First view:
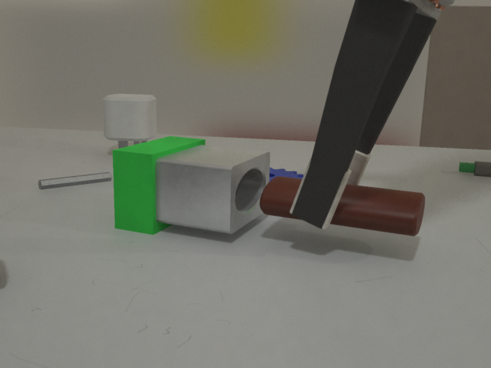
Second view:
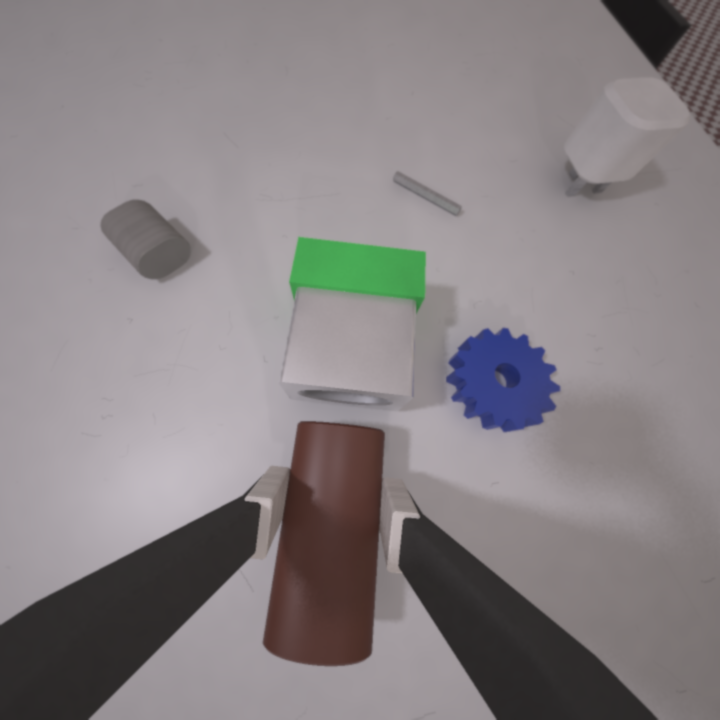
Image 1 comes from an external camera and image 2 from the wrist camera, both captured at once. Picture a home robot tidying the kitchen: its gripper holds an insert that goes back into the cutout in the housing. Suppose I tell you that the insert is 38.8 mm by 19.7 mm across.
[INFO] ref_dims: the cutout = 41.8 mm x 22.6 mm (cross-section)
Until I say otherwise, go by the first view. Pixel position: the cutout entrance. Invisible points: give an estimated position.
[251, 190]
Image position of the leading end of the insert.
[272, 194]
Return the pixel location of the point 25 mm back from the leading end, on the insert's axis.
[316, 200]
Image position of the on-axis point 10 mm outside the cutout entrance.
[268, 192]
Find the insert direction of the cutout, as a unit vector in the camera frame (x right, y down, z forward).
[-0.92, -0.11, 0.38]
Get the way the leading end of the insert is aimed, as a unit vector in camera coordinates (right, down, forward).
[-0.92, -0.12, 0.38]
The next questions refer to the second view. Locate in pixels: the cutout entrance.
[345, 398]
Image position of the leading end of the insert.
[341, 425]
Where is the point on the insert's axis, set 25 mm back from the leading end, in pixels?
[334, 487]
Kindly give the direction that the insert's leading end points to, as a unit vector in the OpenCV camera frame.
[0.10, -0.93, 0.34]
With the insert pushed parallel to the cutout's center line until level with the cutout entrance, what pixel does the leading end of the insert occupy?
[344, 398]
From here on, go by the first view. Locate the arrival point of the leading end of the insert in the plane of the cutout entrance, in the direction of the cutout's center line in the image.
[251, 192]
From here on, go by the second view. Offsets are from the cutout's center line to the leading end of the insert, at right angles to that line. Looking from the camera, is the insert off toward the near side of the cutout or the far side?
Far side
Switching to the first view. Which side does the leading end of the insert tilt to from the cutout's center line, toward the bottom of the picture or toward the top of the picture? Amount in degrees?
0°
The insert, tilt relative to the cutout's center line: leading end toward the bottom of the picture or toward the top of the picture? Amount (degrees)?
0°
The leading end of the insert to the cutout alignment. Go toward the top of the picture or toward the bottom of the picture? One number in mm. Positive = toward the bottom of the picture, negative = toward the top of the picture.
-1.0
